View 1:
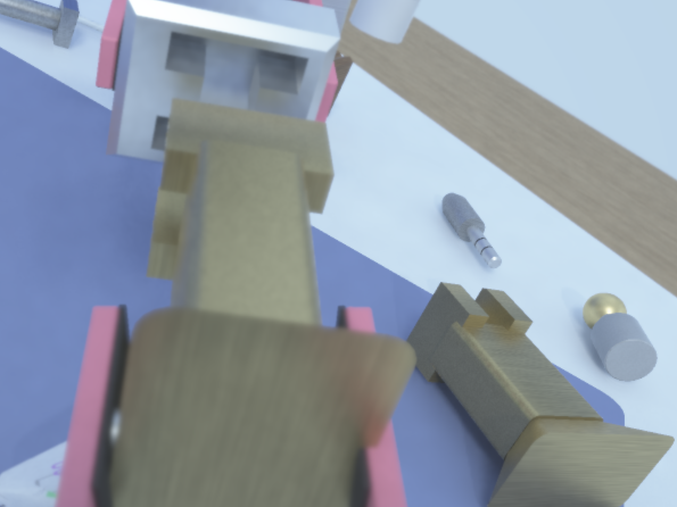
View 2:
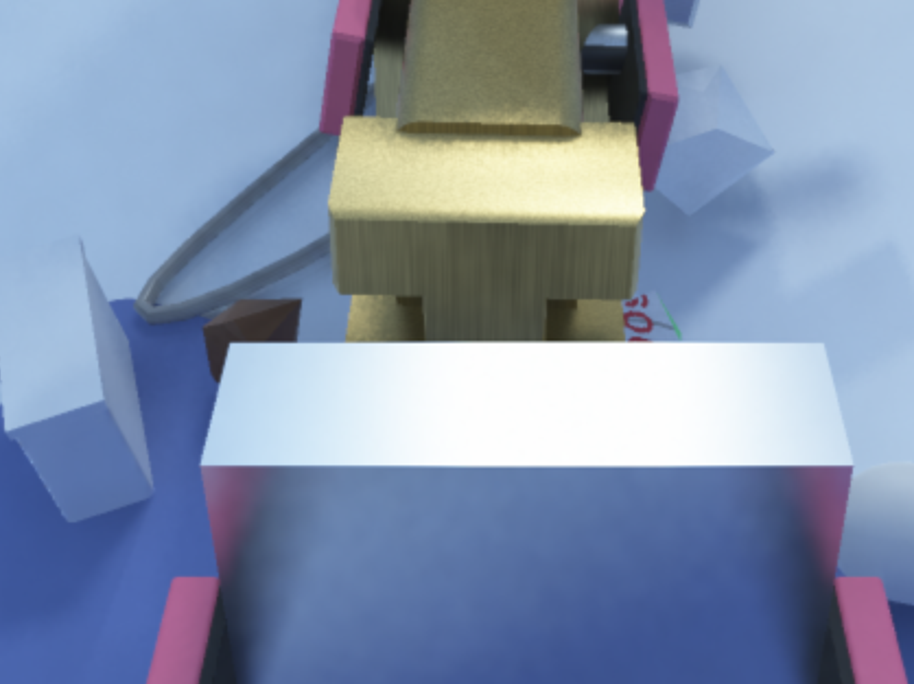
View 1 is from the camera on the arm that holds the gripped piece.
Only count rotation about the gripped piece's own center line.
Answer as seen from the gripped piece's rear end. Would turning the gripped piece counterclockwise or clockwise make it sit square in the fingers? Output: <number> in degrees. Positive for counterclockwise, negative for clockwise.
10
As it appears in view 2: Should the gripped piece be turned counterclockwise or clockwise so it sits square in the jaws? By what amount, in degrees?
clockwise, 10 deg
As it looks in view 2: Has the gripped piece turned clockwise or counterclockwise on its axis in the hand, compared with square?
counterclockwise
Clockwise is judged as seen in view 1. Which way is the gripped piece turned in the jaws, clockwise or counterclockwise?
clockwise
